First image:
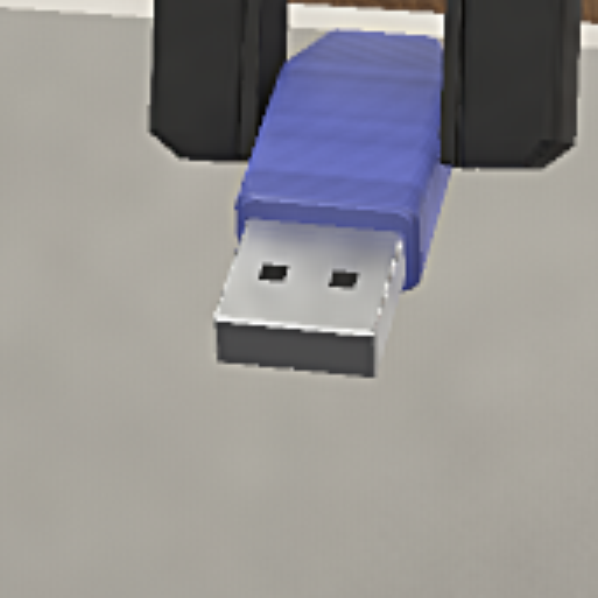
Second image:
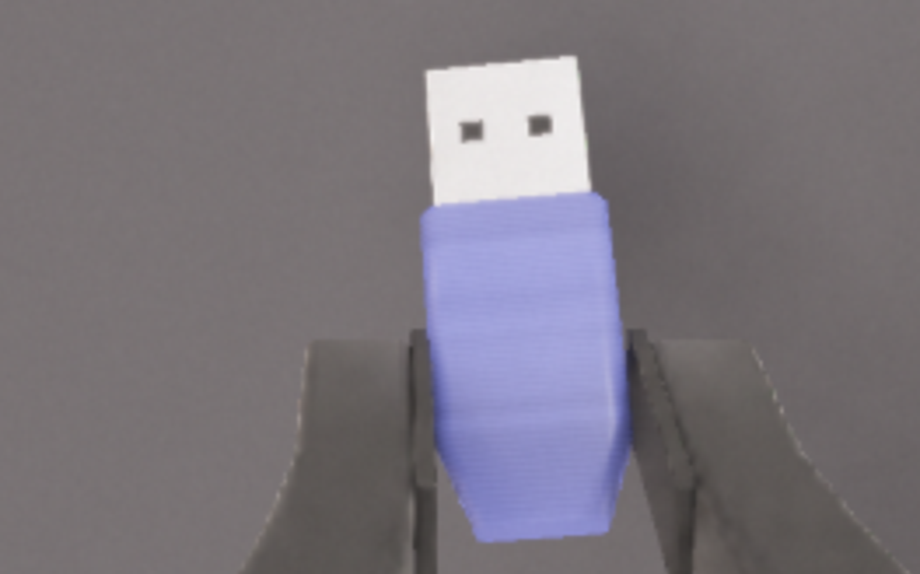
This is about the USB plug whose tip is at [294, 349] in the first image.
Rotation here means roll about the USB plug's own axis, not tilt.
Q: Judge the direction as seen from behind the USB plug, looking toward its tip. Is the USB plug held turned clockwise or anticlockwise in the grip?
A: Anticlockwise

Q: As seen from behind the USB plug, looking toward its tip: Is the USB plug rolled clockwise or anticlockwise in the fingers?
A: Anticlockwise

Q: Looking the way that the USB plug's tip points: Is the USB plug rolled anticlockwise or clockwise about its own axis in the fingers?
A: Anticlockwise
